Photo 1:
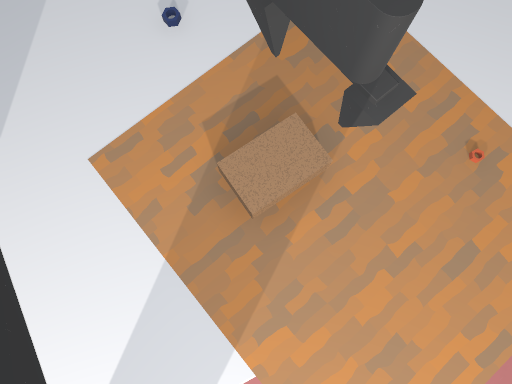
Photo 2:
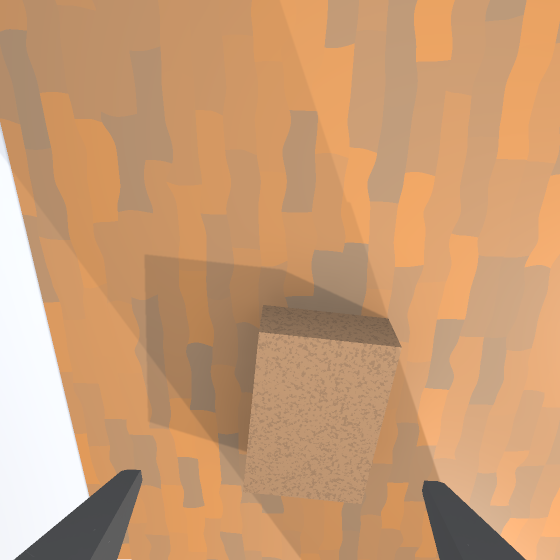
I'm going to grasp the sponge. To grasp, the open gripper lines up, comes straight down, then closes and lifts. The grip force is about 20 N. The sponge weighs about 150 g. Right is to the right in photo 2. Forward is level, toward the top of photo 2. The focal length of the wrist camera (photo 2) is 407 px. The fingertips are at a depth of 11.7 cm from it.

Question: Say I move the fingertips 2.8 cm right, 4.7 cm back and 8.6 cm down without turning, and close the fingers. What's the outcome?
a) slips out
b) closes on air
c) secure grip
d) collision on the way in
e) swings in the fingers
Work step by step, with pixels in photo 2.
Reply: Open fingertips: [261, 408] and [416, 413]
Their height above the table: 1.5 cm
Way in: a finger hits the sponge at [260, 427].
Answer: d
